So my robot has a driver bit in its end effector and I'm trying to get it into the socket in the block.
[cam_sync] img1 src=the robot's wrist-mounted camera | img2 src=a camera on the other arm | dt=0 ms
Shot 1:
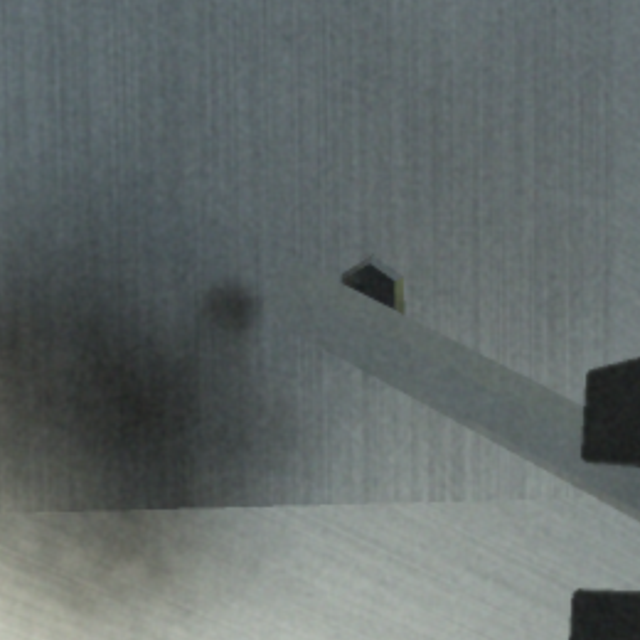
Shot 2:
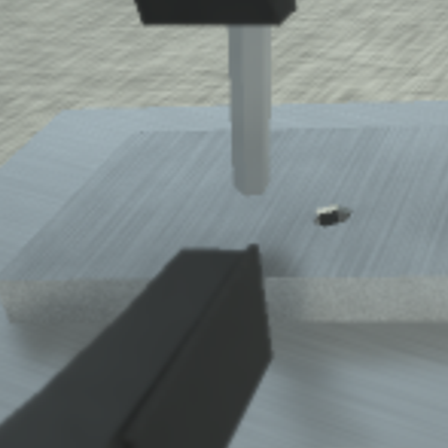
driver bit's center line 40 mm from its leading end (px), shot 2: (249, 37)
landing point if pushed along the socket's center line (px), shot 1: (256, 297)
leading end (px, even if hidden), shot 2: (251, 183)
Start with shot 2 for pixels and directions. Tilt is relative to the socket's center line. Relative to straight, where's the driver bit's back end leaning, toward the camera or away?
It's leaning toward the camera.
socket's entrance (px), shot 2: (330, 215)
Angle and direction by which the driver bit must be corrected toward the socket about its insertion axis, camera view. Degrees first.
5° counterclockwise
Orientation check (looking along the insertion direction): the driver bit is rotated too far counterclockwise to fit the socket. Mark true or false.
False
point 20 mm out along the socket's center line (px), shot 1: (467, 278)
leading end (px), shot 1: (285, 291)
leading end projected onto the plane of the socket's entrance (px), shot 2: (259, 218)
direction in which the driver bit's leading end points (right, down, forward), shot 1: [-0.69, -0.44, 0.57]
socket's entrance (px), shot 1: (373, 296)
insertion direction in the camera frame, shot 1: [-0.48, -0.06, 0.88]
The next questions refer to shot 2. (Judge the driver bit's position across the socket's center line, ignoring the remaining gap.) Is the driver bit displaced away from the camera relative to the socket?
Yes
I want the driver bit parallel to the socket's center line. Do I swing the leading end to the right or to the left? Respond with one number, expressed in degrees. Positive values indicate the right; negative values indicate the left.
8
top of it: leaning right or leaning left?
right
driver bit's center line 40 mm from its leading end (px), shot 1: (584, 449)
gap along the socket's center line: 7 mm
